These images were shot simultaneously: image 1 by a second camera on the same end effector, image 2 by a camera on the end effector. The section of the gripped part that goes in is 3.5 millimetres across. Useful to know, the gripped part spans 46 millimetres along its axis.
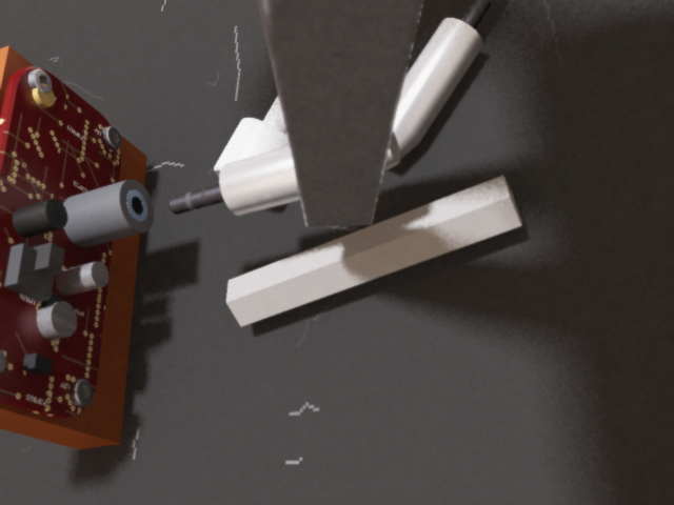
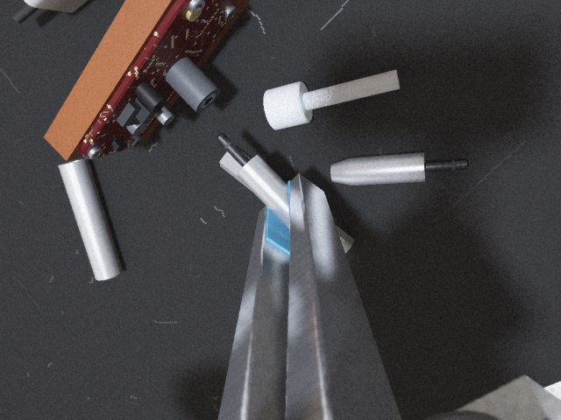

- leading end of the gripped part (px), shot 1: [172, 206]
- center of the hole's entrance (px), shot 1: [137, 205]
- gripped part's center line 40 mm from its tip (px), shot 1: [360, 154]
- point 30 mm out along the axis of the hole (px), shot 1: [263, 169]
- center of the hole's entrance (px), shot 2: [208, 101]
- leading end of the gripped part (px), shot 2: [219, 135]
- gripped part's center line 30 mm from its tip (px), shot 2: [280, 198]
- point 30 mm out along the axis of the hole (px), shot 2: [269, 163]
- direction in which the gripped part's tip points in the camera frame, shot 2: [-0.70, -0.72, 0.01]
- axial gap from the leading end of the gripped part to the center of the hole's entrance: 11 mm
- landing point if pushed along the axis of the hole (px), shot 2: [196, 112]
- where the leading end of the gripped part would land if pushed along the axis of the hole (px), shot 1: [125, 219]
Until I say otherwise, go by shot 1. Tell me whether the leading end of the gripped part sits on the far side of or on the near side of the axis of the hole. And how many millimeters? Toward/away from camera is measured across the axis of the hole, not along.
near side, 5 mm
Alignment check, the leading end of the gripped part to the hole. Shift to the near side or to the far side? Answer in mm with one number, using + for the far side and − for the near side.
5
